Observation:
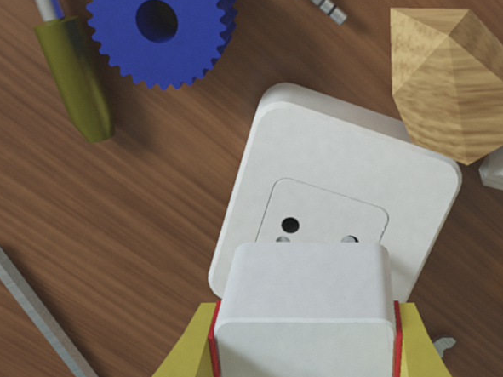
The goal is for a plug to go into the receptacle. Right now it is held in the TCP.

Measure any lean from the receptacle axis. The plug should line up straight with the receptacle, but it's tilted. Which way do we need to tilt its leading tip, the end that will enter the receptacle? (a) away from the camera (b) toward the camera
a
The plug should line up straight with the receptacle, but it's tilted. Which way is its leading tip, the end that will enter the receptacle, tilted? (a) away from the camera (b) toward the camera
b
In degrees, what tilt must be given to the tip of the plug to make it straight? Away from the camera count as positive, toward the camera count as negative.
+4°
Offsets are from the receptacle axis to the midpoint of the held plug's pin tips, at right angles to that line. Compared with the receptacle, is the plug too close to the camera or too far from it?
Too close
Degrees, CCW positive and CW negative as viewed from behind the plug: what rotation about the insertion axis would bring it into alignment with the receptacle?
-20°
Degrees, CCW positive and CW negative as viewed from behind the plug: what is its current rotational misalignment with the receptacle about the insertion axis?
20°
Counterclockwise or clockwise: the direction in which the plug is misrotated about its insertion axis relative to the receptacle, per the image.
counterclockwise
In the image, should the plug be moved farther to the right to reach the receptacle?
Yes
